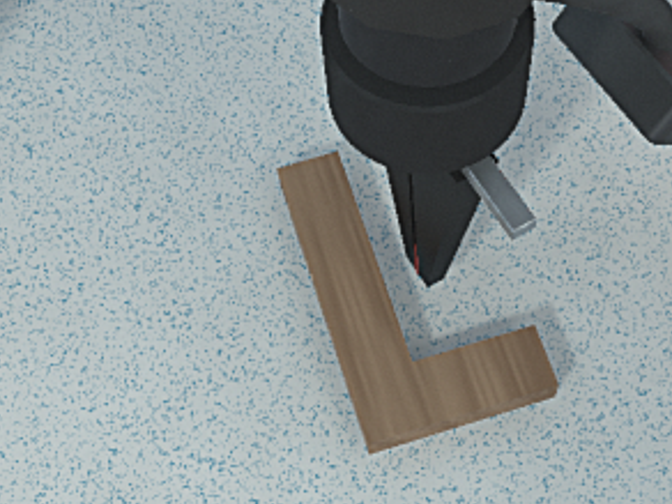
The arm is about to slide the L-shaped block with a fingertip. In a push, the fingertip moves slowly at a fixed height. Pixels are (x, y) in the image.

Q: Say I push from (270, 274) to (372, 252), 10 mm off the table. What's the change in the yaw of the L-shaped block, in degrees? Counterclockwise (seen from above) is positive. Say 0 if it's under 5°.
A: -22
